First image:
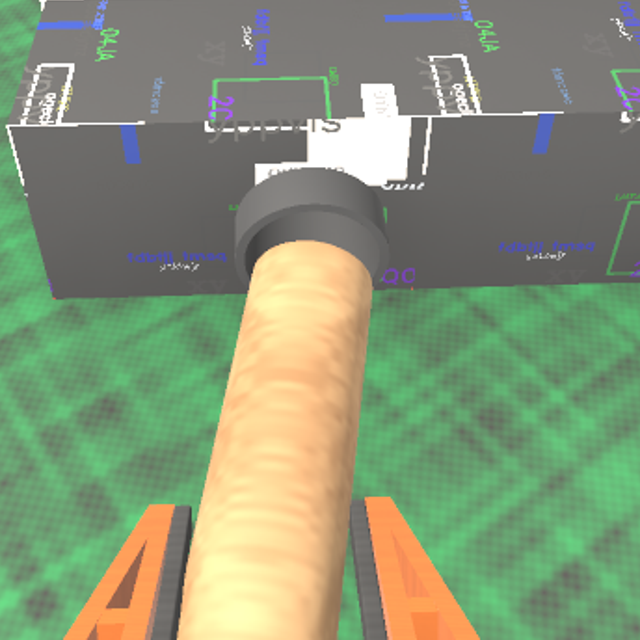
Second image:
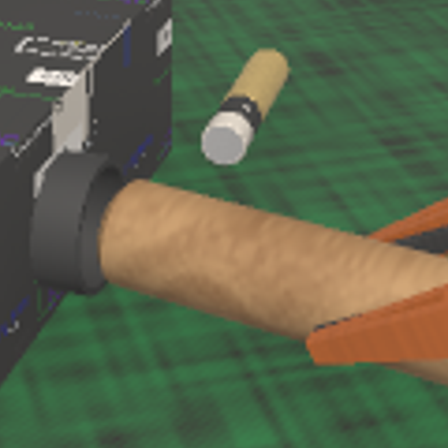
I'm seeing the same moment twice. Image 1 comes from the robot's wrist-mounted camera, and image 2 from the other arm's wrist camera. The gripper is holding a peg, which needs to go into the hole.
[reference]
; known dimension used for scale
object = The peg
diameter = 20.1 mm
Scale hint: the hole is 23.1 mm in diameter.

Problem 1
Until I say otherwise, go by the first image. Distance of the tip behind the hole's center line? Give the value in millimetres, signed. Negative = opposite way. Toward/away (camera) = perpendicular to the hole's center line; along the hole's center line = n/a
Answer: 0

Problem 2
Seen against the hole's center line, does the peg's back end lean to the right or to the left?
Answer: Left
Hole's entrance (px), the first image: (312, 260)
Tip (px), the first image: (313, 274)
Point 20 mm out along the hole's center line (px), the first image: (317, 354)
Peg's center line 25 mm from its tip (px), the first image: (293, 398)
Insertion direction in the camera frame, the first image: [-0.04, -0.67, 0.74]
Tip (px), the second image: (118, 229)
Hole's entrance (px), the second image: (102, 227)
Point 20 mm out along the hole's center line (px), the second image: (205, 244)
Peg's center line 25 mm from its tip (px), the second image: (241, 264)
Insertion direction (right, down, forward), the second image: [-0.92, -0.19, 0.35]
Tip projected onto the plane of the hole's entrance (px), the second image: (103, 227)
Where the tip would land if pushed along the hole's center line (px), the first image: (313, 260)

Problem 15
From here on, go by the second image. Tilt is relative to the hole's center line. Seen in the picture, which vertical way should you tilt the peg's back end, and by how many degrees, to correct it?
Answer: Up, 6°

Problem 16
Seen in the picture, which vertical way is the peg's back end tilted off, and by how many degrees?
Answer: Down, 6°
